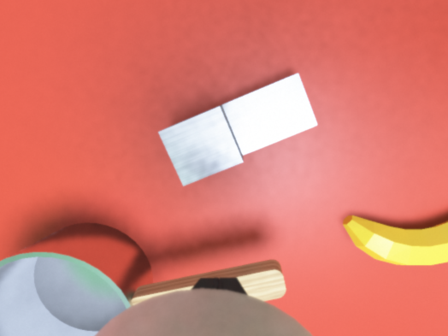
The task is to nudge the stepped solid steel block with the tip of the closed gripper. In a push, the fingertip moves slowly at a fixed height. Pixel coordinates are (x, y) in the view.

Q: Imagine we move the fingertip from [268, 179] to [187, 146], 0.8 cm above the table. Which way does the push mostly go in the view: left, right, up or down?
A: left

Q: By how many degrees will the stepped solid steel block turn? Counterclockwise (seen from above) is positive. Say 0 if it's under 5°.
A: -28
